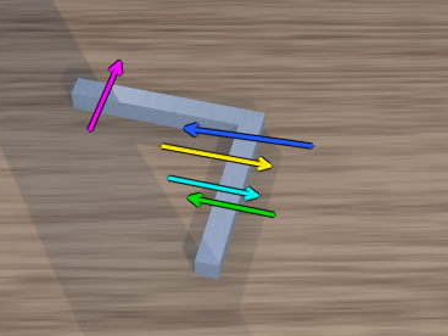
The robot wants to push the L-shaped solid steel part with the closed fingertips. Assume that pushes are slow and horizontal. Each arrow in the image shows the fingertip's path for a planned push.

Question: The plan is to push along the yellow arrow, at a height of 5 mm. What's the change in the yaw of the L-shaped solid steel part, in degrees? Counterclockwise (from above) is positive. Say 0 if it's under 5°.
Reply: 0
